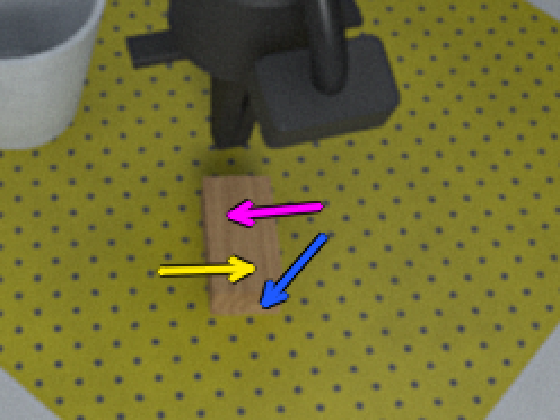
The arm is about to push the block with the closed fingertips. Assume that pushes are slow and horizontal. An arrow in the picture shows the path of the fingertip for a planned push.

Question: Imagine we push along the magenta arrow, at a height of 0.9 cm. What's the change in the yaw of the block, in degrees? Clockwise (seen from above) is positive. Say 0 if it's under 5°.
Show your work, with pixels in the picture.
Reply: The push goes from (319, 206) to (231, 215).
In the picture, it goes mostly left.
The center of mass is at (240, 244).
The push's line passes above the center of mass.
Pushing left, above the center of mass, turns it counterclockwise.
Answer: -38
